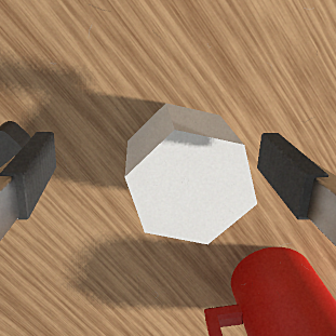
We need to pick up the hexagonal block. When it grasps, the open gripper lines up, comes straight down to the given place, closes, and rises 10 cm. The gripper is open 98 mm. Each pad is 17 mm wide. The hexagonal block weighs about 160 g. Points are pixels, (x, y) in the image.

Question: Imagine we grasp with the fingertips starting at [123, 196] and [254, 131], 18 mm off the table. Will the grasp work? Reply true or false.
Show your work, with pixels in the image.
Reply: Way in: clear.
The fingers overlap it by 26 mm from their tips.
Width at the pads: 73 mm
Once gripped, the pads press on it about 10° from head-on.
Weight: about 160 g
Center of mass: [185, 168], 1 mm horizontally from the middle of where it's gripped
The pads can hold that.
Answer: true
